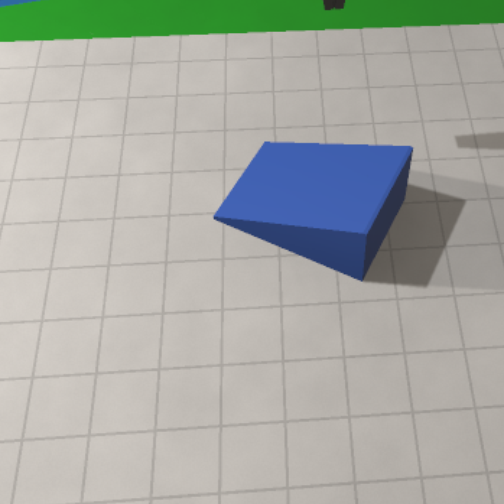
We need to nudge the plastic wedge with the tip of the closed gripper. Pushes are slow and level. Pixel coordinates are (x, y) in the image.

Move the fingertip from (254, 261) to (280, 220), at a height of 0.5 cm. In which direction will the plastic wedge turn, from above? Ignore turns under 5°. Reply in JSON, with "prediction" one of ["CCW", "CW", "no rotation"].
{"prediction": "CW"}
